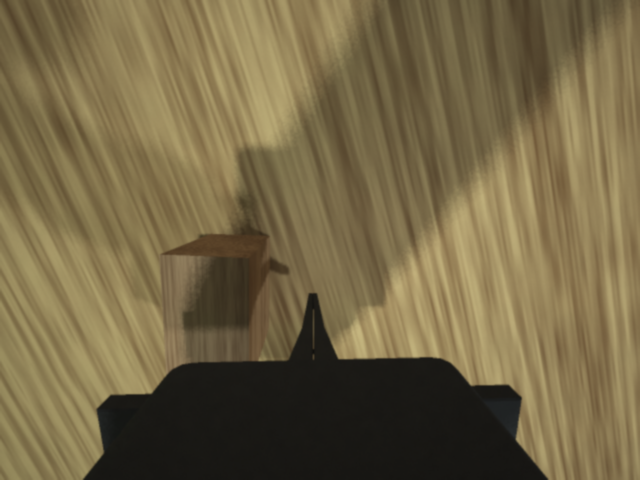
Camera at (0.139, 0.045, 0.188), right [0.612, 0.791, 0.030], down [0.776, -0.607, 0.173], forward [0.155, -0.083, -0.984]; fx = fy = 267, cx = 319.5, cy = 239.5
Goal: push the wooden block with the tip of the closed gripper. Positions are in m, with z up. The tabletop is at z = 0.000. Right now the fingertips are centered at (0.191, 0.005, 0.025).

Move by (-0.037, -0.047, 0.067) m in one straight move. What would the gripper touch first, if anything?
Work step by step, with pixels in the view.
Path of the gripper's tip: (312, 296) to (161, 361)
Height above the table: 0.025 m to 0.092 m
After 0.043 m, a finger hits the wooden block at (248, 322).
Answer: The wooden block

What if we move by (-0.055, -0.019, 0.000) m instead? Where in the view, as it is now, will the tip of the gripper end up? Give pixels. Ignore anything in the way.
(234, 247)

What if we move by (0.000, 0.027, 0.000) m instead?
(346, 271)

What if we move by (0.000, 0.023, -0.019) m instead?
(337, 267)
